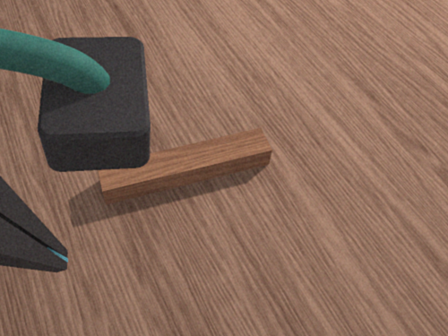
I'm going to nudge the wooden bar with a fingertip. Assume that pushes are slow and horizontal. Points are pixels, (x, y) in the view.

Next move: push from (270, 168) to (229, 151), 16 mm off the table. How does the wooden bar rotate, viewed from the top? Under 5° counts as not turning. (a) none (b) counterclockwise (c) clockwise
b
